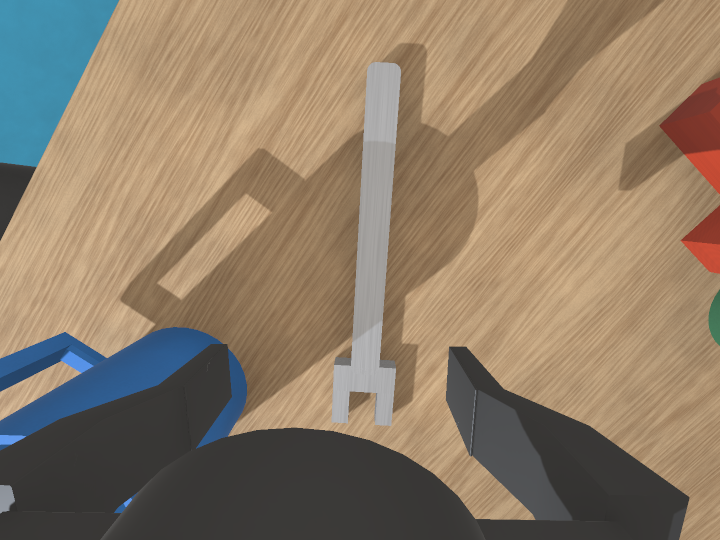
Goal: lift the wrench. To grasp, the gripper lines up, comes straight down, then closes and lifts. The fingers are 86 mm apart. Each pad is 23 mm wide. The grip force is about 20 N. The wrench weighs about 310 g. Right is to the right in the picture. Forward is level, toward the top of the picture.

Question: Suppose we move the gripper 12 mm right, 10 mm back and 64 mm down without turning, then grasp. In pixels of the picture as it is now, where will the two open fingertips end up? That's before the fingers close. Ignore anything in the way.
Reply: (296, 332) and (439, 334)

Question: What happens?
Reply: It's held firmly, and lifts cleanly.

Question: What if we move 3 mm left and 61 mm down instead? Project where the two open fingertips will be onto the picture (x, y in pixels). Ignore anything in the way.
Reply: (269, 317) and (415, 319)

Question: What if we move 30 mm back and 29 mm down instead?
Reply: (258, 395) and (428, 397)
